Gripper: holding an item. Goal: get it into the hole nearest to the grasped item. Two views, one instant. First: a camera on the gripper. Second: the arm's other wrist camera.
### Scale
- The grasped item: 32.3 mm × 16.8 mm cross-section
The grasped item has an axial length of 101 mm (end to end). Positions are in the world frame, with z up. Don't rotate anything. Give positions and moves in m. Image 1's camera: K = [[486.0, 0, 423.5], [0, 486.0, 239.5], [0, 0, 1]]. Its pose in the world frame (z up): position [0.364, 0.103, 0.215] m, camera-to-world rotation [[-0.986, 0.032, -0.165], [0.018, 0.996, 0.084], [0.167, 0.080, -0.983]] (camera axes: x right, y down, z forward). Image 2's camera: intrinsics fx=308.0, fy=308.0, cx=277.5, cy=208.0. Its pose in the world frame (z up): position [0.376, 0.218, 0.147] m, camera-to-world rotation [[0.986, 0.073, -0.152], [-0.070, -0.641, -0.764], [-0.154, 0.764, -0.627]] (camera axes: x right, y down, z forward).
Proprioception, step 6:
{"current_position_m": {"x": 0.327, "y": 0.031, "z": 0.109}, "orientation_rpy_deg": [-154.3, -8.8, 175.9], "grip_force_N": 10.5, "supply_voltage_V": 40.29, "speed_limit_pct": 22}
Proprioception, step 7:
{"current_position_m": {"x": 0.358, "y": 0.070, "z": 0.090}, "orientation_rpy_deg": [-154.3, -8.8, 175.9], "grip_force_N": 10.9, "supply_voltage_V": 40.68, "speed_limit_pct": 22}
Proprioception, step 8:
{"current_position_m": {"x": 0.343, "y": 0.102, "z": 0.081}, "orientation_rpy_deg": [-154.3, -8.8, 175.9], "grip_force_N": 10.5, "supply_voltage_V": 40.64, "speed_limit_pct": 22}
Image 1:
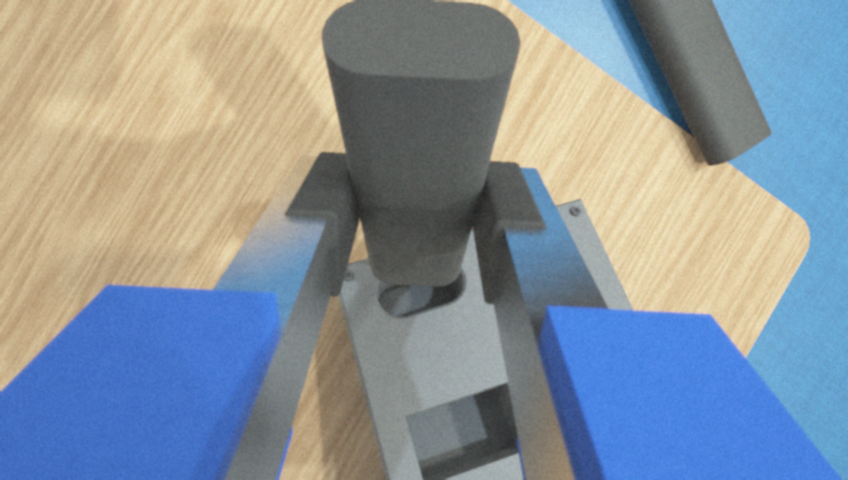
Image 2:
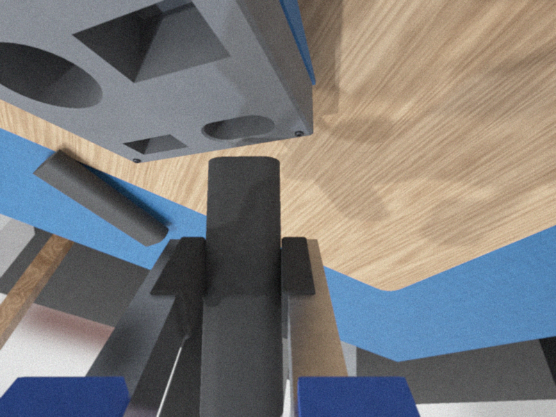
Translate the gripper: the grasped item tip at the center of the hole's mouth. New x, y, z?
{"x": 0.340, "y": 0.112, "z": 0.071}
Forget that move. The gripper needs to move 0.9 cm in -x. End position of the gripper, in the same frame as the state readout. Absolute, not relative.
{"x": 0.334, "y": 0.102, "z": 0.081}
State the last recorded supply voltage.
40.64 V
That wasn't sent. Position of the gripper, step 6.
{"x": 0.327, "y": 0.031, "z": 0.109}
